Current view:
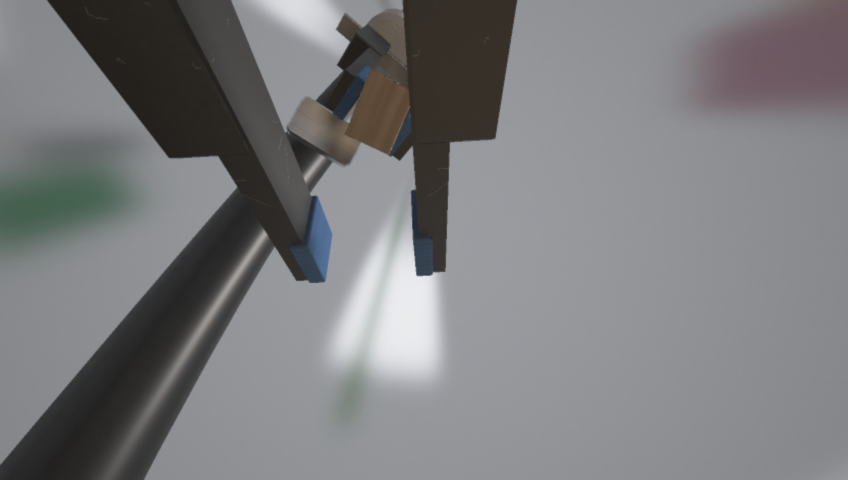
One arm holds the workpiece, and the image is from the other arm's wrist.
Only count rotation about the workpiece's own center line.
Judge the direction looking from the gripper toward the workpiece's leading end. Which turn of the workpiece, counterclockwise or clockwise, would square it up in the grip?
Counterclockwise
